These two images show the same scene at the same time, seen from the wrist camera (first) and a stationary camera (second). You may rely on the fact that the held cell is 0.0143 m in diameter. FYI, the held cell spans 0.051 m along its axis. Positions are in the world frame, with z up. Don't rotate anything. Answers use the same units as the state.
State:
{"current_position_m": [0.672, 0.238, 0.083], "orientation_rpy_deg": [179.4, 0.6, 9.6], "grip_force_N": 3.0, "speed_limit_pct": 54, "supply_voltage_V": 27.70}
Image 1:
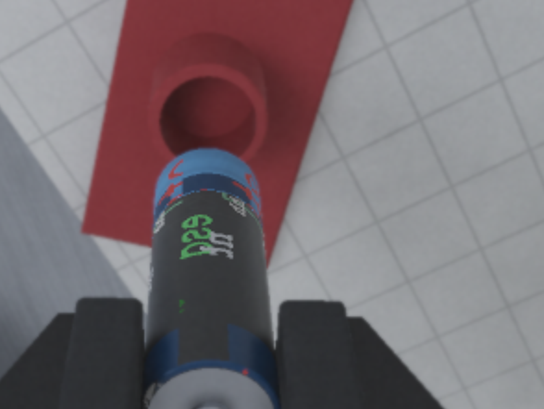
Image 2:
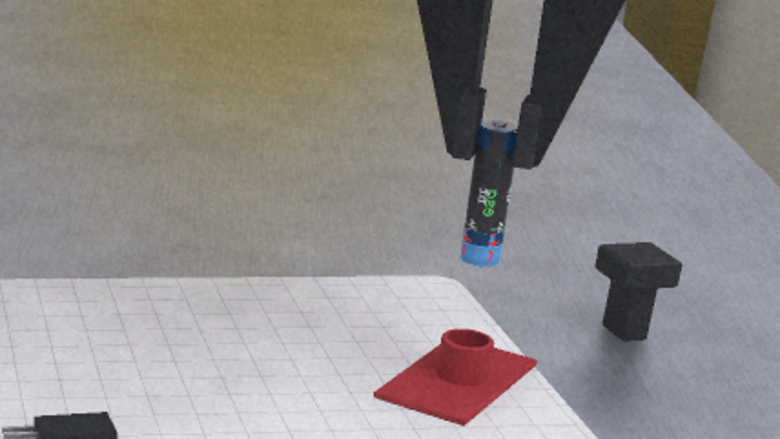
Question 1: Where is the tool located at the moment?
[0.672, 0.238, 0.083]

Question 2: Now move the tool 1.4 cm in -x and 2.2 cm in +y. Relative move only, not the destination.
[-0.014, 0.022, 0.000]
